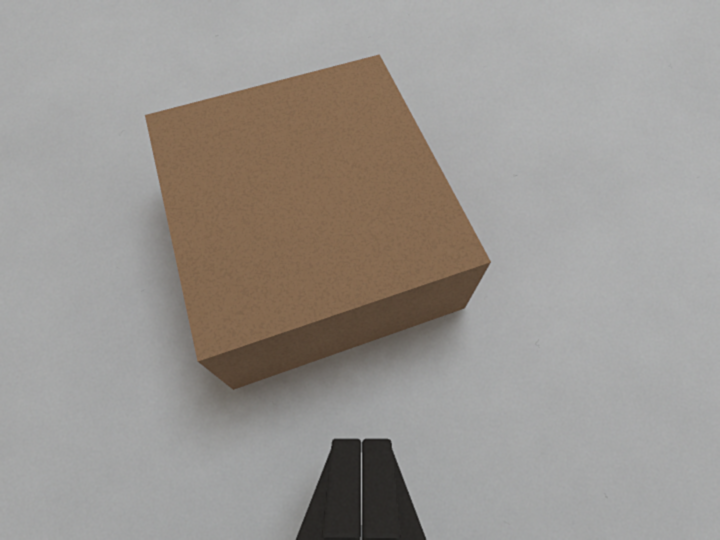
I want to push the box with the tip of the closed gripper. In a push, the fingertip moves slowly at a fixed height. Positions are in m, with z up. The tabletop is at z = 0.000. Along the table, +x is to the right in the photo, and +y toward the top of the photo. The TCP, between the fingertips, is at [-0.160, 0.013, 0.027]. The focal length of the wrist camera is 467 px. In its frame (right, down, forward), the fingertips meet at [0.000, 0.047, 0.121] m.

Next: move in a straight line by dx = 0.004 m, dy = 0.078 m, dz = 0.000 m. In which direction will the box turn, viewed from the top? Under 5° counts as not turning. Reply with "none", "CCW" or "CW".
CCW
